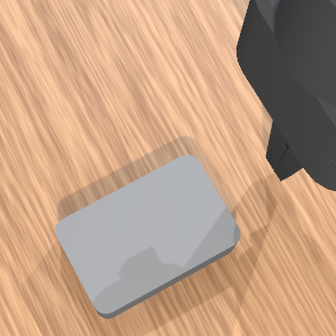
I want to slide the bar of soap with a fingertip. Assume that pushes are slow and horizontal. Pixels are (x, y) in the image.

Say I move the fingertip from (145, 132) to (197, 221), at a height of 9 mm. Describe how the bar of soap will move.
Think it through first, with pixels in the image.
In the image, it goes mostly down.
The center of mass is at (147, 237).
The push's line passes right of the center of mass.
Pushing down, right of the center of mass, turns it clockwise.
Answer: It slides, and turns clockwise by about 35° (seen from above).
